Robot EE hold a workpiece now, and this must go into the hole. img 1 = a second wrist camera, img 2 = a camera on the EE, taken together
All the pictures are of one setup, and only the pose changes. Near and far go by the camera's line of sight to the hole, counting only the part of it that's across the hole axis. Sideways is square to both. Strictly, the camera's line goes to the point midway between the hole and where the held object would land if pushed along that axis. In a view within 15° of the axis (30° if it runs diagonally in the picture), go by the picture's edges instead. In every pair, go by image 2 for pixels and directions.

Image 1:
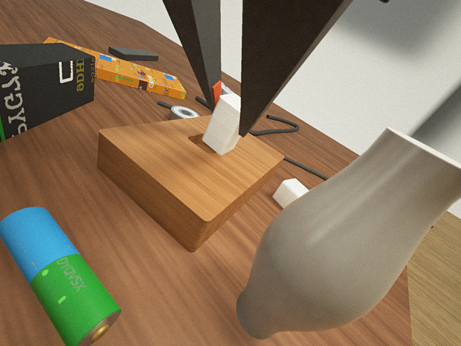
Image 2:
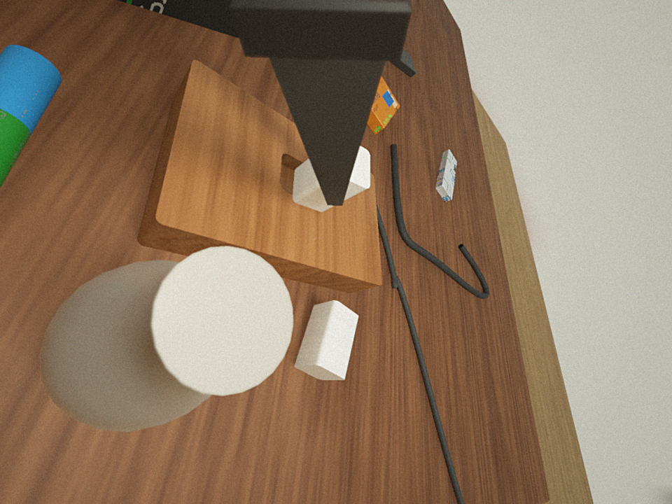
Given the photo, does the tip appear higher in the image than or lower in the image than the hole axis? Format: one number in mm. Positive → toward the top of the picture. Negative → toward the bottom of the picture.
-7.7
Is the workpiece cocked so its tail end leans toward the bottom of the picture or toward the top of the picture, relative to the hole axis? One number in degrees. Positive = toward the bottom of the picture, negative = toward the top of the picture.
0
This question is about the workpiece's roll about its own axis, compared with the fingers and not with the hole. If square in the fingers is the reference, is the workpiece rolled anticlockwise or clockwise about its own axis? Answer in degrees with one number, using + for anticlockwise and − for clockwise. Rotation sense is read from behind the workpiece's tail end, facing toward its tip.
0
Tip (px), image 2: (310, 190)
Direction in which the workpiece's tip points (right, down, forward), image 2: [-0.62, 0.20, 0.75]

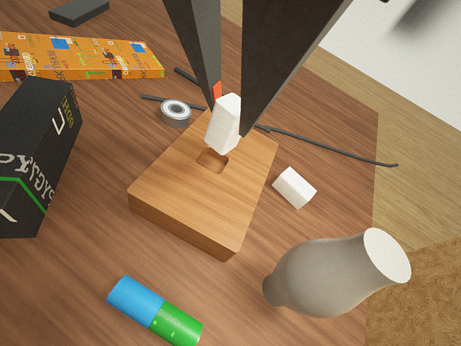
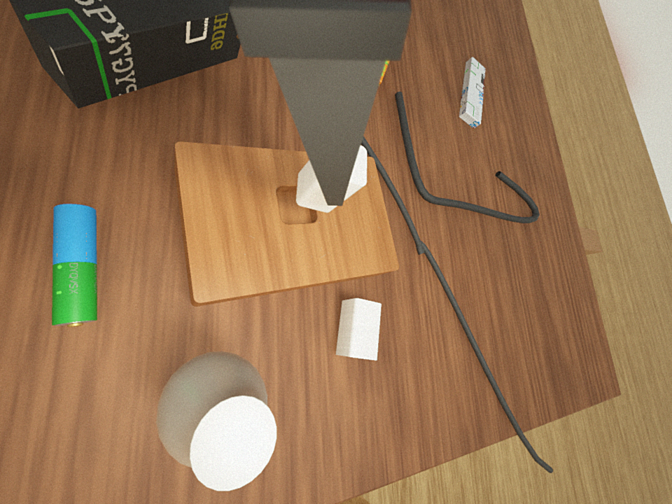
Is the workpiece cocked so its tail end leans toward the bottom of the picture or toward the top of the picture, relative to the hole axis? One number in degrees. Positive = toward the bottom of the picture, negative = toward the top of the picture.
0
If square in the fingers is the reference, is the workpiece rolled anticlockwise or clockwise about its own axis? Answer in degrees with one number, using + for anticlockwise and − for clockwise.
0
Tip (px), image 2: (314, 191)
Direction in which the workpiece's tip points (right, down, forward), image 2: [-0.47, 0.23, 0.85]

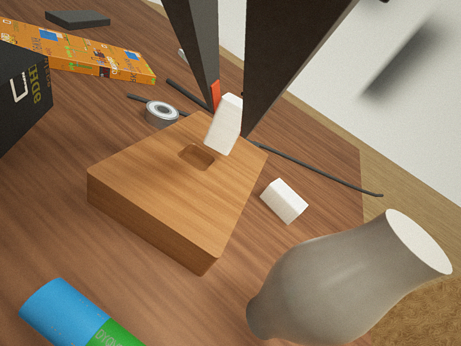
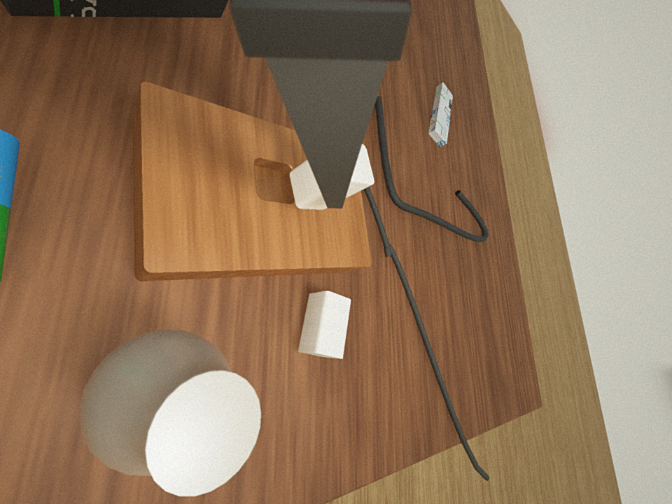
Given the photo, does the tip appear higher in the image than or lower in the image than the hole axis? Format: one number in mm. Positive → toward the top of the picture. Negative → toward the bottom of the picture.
-13.0
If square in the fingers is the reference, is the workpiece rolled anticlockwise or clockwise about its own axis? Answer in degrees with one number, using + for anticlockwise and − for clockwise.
17
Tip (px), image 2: (308, 190)
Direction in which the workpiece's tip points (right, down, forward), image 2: [-0.68, 0.24, 0.69]

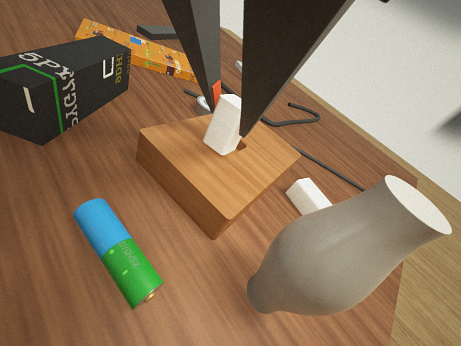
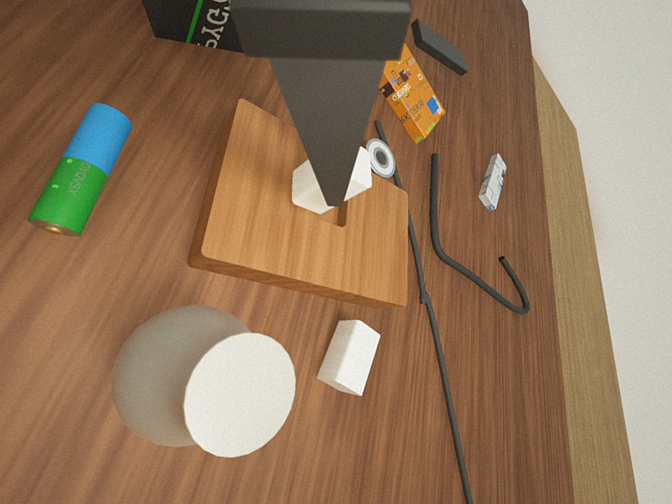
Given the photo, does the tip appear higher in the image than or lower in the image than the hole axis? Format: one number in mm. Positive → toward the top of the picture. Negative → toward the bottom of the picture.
11.1
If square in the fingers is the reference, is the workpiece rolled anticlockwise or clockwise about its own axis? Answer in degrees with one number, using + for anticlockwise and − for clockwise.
0
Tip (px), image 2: (308, 192)
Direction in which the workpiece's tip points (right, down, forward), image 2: [-0.67, 0.25, 0.70]

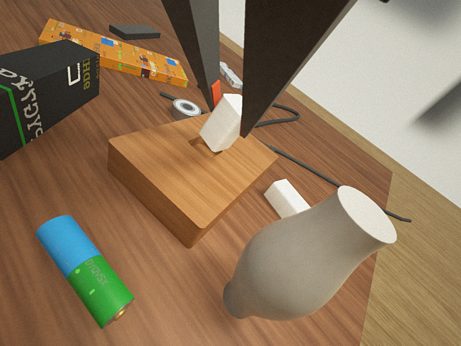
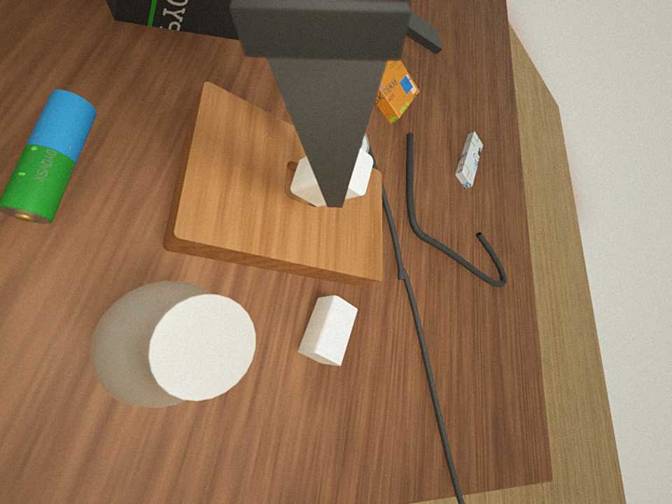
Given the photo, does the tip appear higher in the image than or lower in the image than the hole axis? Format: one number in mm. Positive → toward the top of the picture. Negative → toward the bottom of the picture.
-1.5
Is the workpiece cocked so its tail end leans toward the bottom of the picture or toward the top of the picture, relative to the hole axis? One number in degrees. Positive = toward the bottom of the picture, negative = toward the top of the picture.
7
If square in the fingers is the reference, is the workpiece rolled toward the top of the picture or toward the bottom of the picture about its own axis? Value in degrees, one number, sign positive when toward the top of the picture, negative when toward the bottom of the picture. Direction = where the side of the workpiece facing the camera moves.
8
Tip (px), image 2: (310, 183)
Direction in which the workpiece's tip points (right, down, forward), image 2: [-0.61, 0.03, 0.79]
